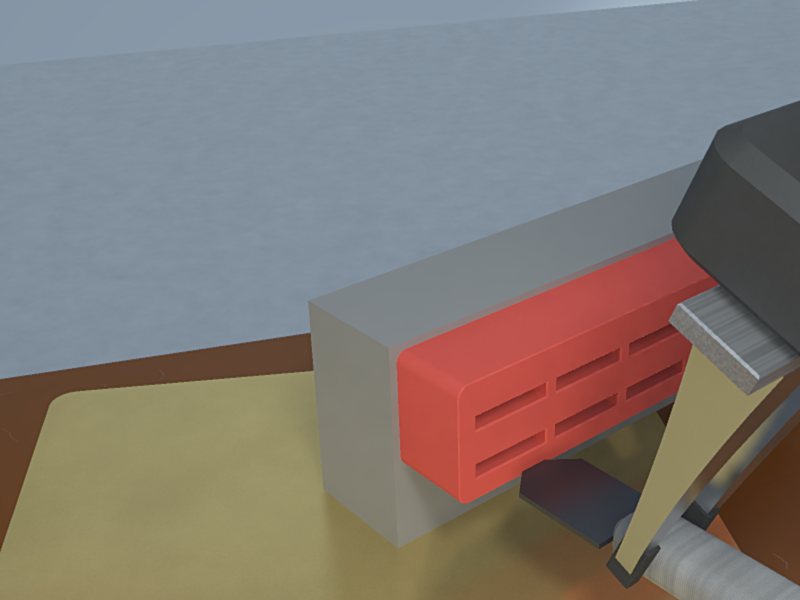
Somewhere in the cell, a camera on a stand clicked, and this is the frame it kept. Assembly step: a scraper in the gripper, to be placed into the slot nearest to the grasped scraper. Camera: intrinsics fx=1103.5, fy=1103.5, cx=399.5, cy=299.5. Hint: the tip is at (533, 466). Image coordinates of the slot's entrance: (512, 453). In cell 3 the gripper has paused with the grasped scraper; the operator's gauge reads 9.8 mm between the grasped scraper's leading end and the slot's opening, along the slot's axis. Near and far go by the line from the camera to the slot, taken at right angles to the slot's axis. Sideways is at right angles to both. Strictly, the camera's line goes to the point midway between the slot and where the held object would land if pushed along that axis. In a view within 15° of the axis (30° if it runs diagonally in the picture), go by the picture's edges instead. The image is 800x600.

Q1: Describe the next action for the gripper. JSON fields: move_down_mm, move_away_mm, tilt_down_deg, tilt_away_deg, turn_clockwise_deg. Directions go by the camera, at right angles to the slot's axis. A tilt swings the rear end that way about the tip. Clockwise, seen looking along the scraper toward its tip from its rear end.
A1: {"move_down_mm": 0.0, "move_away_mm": 0.0, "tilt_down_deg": 0, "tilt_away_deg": 0, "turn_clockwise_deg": 0}
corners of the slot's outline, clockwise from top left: (476, 465), (546, 430), (545, 442), (477, 478)
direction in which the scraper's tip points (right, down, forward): [-0.62, -0.33, 0.72]
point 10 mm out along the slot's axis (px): (533, 466)
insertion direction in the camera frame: [-0.62, -0.33, 0.72]
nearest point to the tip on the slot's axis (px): (533, 466)
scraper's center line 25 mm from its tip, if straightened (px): (591, 502)
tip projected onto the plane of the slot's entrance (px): (512, 453)
